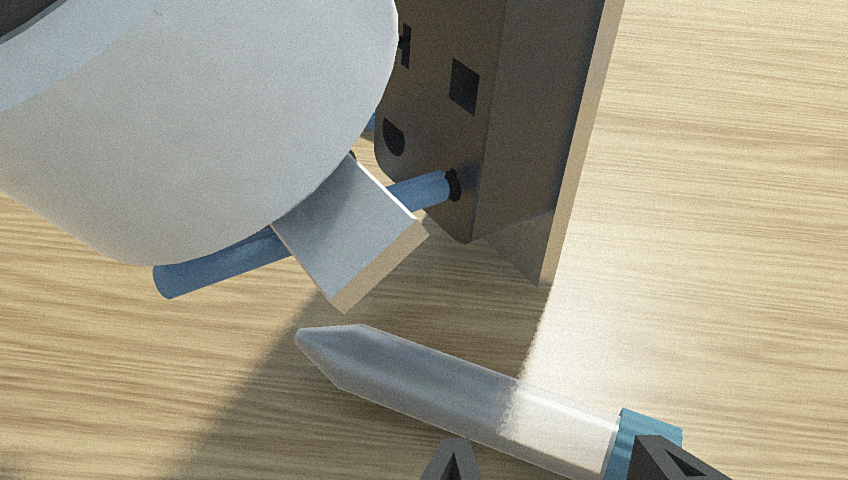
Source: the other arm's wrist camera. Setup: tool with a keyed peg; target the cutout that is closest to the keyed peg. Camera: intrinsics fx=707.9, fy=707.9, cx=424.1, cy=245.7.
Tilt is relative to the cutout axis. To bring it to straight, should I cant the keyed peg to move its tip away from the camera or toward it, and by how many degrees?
Tip toward the camera, 14.3°

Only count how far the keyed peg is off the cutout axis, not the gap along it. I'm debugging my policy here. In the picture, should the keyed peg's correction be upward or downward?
Downward

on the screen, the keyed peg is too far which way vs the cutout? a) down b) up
b

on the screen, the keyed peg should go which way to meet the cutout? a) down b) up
a
